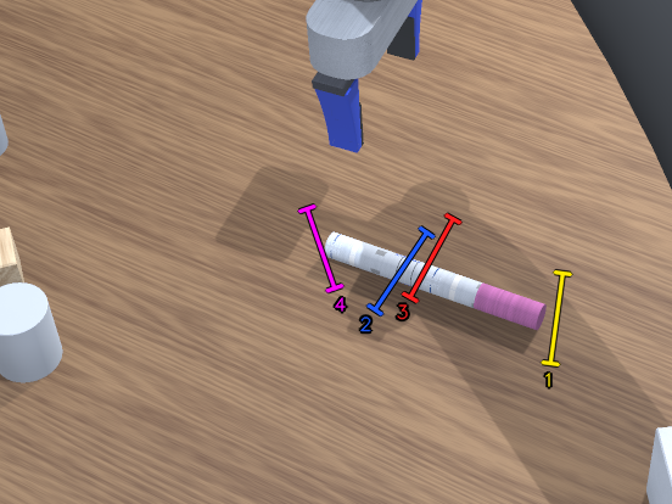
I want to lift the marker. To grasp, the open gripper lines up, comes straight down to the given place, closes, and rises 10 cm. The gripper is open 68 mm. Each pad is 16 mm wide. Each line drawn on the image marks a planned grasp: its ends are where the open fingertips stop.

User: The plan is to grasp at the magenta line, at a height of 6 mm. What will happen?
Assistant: It slips out as the fingers close.
